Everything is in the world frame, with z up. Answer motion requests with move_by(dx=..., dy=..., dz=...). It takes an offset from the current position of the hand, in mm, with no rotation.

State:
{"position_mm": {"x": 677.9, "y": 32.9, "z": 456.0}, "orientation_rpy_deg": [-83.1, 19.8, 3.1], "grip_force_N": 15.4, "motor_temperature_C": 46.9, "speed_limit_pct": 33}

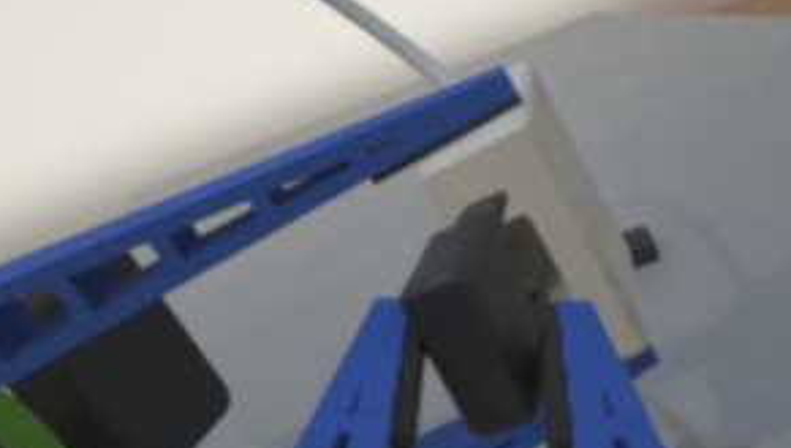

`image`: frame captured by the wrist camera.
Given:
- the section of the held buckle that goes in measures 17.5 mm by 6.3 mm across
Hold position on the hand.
move_by(dx=0.0, dy=0.0, dz=0.0)
